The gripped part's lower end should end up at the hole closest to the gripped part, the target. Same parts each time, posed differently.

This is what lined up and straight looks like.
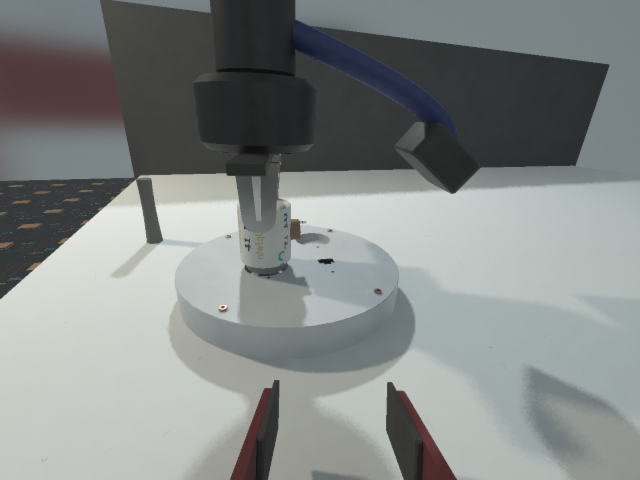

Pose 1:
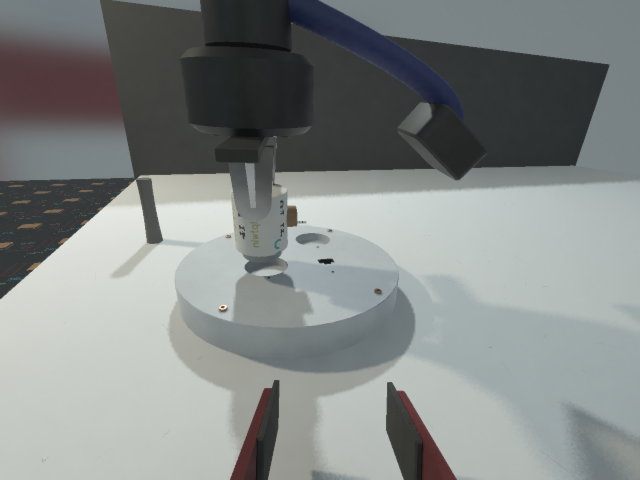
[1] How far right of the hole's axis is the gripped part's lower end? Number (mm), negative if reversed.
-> -2.4
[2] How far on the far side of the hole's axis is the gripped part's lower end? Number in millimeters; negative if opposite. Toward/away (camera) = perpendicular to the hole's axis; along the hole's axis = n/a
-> -2.2
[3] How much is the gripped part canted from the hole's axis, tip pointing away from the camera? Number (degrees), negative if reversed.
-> 3.6
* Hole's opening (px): (266, 265)
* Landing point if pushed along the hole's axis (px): (263, 267)
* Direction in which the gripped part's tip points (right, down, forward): [-0.04, 0.90, 0.43]
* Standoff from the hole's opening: 11.2 mm

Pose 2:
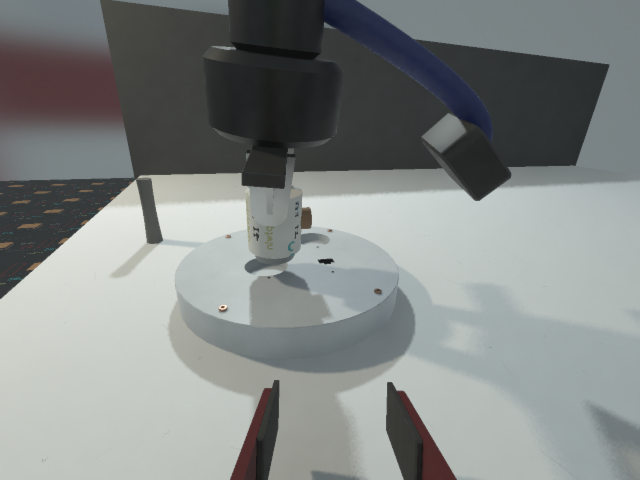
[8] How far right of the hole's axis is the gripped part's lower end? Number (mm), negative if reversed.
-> 6.3
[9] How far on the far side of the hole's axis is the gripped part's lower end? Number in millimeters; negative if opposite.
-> -6.5
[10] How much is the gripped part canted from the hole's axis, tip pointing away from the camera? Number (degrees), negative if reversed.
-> 4.0
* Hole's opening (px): (266, 265)
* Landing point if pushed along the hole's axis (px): (275, 269)
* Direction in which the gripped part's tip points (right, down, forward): [-0.05, 0.90, 0.43]
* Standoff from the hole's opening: 11.4 mm

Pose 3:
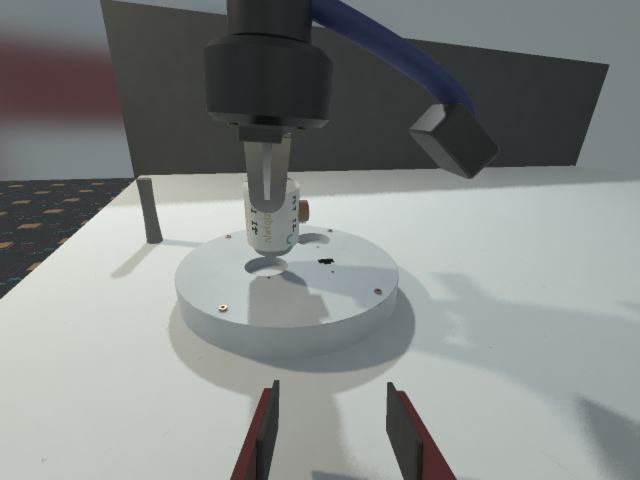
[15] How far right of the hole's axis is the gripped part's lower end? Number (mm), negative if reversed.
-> 5.4
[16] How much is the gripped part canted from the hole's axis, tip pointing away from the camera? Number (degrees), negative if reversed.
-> 7.3
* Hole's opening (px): (266, 265)
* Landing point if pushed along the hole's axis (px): (273, 265)
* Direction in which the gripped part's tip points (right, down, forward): [-0.05, 0.87, 0.49]
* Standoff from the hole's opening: 15.0 mm

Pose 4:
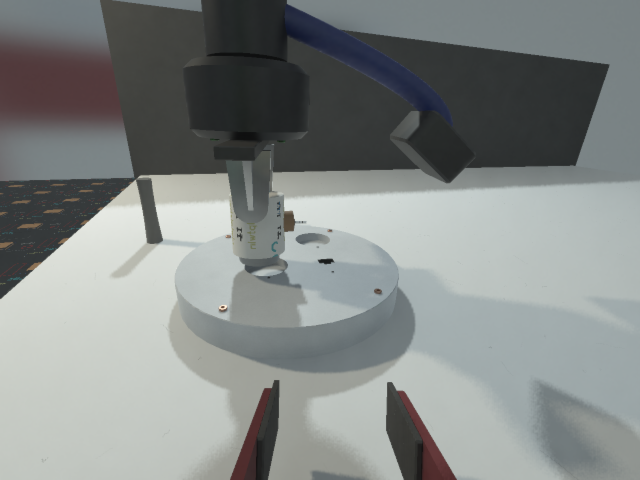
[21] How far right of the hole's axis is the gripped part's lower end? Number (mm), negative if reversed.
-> -4.6
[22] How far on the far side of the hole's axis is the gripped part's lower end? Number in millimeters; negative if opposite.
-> -3.1
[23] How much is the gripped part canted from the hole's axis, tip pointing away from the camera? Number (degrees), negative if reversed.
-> -4.9
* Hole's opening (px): (266, 265)
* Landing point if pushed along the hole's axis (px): (260, 268)
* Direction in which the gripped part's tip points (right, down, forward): [-0.02, 0.96, 0.29]
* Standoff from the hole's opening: 6.9 mm

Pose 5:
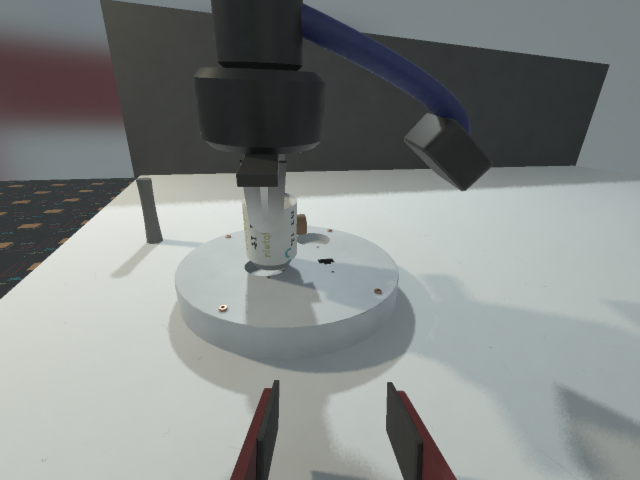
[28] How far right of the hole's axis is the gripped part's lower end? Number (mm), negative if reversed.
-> 4.4
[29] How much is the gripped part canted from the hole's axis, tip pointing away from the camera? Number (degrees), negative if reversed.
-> 5.8
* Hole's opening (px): (266, 265)
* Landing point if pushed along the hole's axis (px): (272, 265)
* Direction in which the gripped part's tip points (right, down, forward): [-0.04, 0.88, 0.47]
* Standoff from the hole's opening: 4.2 mm

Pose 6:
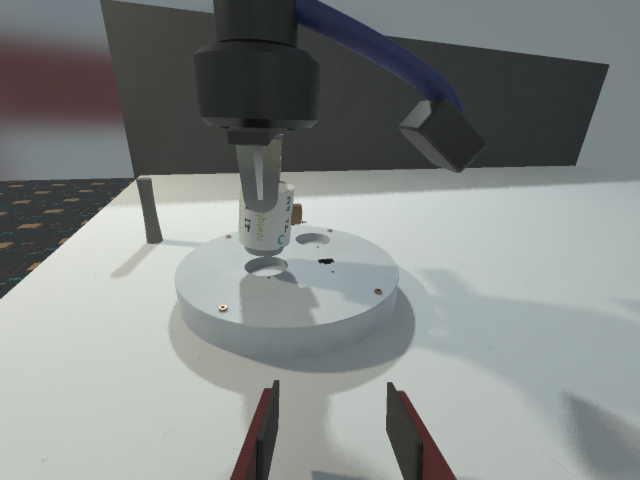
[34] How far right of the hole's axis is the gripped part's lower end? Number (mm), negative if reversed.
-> -1.2
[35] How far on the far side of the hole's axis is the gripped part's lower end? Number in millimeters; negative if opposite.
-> 1.8
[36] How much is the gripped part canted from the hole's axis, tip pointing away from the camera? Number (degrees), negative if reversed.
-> 2.1
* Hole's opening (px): (266, 265)
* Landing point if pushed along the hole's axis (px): (264, 264)
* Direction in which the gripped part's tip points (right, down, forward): [-0.12, 0.91, 0.39]
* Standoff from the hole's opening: 13.2 mm

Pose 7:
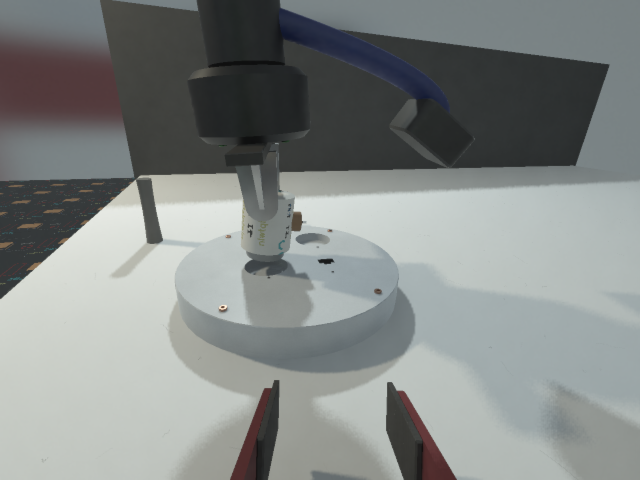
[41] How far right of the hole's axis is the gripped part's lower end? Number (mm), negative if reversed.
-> -0.7
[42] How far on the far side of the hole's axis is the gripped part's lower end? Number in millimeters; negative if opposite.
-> 8.5
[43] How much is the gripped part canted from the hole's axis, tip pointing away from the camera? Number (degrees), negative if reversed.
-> -1.3
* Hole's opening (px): (266, 265)
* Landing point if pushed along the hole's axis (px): (265, 260)
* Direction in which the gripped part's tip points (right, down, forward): [-0.13, 0.93, 0.33]
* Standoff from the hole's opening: 5.3 mm
